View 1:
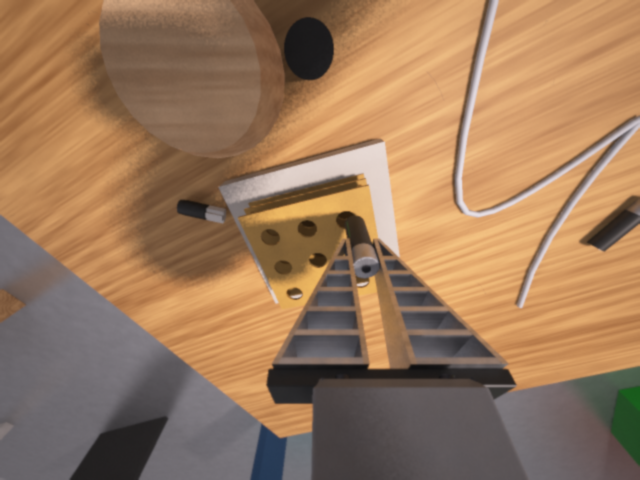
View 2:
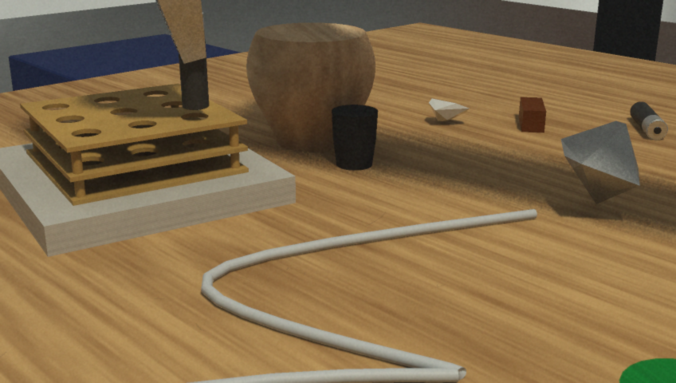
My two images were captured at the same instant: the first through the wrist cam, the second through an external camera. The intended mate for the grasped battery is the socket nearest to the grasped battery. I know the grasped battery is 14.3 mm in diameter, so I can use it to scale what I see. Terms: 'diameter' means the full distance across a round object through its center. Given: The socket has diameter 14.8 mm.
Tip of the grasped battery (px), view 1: (354, 224)
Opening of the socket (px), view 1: (346, 220)
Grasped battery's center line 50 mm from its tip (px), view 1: (366, 268)
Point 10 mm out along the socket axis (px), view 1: (347, 226)
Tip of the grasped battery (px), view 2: (195, 106)
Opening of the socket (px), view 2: (194, 116)
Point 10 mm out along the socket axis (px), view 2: (193, 98)
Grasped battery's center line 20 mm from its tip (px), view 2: (193, 70)
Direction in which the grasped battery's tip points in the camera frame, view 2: [0.00, 0.92, 0.38]
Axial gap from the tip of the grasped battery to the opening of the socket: 6.9 mm
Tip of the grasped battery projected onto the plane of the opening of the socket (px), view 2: (196, 119)
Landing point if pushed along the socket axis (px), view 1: (353, 219)
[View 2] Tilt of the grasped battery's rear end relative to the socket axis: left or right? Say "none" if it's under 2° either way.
none
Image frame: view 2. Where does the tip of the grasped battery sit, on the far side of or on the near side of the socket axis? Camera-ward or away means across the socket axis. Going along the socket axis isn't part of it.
Near side
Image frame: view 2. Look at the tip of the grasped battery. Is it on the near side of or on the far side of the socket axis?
Near side
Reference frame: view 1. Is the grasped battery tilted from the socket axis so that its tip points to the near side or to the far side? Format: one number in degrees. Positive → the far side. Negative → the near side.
-1
